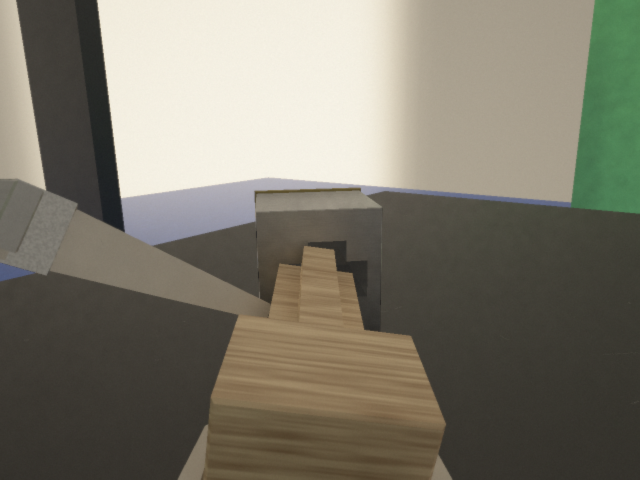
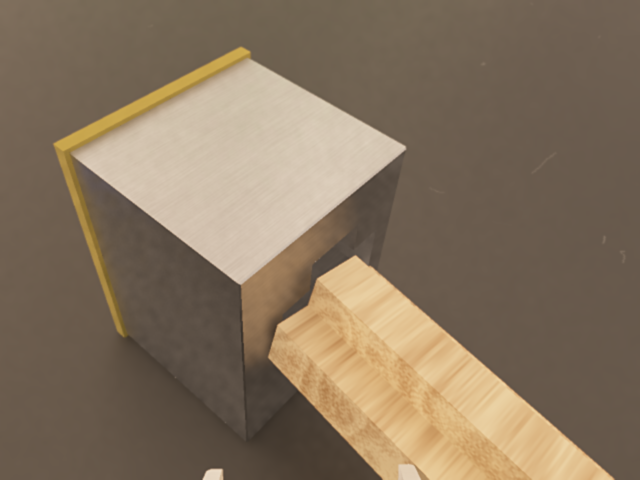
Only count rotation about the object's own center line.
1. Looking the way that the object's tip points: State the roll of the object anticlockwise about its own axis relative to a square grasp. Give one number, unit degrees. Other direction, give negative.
-9

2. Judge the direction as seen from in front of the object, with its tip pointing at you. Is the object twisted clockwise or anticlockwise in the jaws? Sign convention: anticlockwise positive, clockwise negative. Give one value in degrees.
9

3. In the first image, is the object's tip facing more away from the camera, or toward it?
Away

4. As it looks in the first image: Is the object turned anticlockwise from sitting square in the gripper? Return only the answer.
No

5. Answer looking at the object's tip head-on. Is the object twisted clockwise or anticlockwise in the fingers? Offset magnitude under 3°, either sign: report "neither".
Anticlockwise
